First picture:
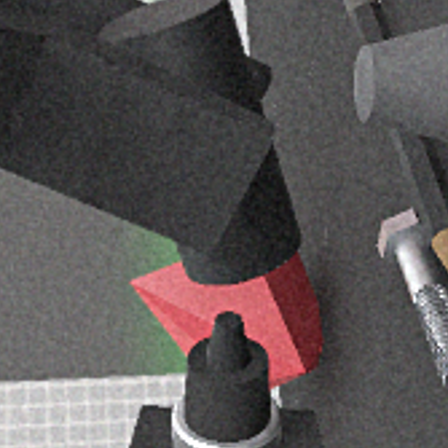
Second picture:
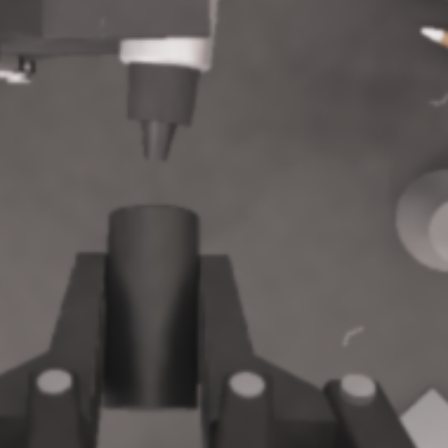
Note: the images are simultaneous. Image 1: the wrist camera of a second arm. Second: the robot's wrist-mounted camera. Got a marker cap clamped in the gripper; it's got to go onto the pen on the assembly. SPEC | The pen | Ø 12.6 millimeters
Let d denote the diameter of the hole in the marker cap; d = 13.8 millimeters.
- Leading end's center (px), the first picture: (243, 254)
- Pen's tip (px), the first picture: (228, 319)
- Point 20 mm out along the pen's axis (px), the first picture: (231, 188)
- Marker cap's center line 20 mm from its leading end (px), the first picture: (196, 114)
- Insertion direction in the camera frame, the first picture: [-0.01, 0.84, 0.55]
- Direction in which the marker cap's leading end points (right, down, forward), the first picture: [0.30, 0.84, 0.44]
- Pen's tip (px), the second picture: (155, 160)
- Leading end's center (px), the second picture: (153, 215)
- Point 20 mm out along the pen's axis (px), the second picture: (143, 273)
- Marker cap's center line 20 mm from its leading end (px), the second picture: (151, 330)
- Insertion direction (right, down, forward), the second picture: [0.10, -0.99, 0.00]
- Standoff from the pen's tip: 10 mm
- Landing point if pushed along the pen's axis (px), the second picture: (159, 160)
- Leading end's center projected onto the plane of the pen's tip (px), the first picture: (242, 316)

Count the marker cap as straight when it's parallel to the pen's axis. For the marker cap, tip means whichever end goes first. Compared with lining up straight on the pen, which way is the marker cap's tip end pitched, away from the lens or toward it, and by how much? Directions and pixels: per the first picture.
Toward the lens, 5.1°

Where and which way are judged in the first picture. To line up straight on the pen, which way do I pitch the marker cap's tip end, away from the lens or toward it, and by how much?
Away from the lens, 5.1°

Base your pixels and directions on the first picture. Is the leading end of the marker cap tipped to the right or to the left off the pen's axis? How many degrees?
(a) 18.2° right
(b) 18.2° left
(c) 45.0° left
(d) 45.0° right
a

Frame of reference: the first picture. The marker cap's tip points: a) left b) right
b

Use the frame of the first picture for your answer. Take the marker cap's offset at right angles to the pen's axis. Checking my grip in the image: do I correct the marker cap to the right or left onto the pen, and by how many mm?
Left, 2 mm

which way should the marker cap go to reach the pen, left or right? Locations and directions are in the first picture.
left

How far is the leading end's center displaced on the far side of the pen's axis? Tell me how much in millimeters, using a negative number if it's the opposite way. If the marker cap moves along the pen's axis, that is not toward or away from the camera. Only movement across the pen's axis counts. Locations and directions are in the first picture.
1

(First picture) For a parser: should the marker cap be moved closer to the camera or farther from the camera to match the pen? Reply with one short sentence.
It should be moved closer to the camera.
